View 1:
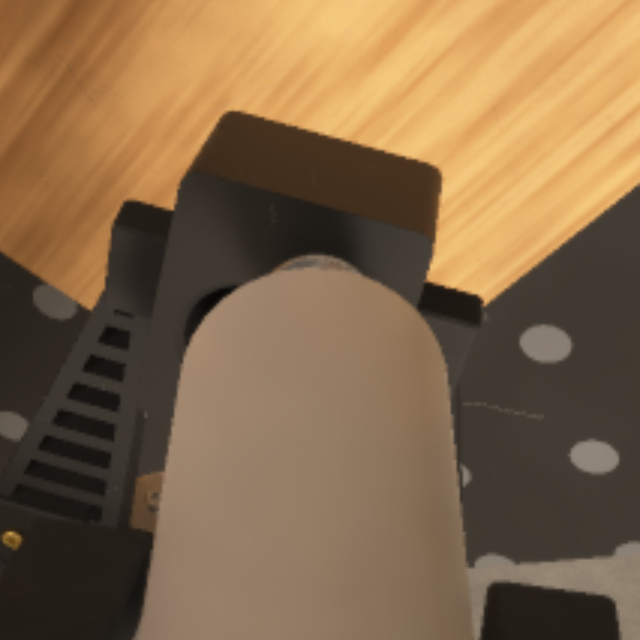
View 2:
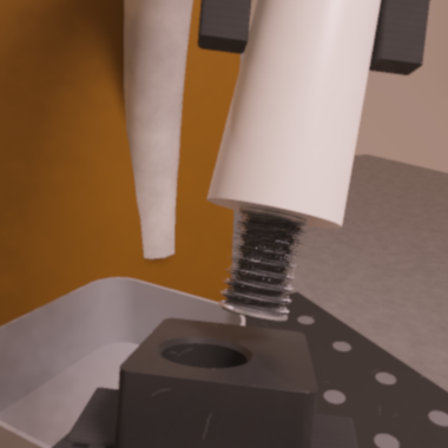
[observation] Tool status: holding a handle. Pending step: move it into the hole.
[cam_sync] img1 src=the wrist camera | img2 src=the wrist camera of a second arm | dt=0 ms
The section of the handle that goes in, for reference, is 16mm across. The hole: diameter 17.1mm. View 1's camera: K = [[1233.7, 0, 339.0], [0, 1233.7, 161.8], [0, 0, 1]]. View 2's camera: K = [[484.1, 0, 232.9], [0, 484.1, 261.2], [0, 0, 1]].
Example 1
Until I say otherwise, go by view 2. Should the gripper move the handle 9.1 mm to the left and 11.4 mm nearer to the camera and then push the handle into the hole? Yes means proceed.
No. Tilt the handle's tail end 6.6 deg to the left and 5.8 deg nearer to the camera, pivoting on its tip. Then make that move, and slide it straight in.
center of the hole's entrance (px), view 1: (243, 345)
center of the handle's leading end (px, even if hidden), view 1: (316, 308)
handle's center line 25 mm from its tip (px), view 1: (313, 403)
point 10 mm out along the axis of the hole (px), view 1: (228, 384)
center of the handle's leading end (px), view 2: (252, 313)
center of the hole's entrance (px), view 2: (205, 351)
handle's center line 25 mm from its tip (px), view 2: (276, 202)
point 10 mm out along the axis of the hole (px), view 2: (209, 302)
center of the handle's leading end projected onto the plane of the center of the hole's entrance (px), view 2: (249, 339)
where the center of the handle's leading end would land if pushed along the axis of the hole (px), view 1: (322, 287)
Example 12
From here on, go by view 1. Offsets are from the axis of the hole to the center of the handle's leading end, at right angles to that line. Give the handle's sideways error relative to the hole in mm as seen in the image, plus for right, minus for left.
+7.6 mm
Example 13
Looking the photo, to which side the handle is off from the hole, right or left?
Right
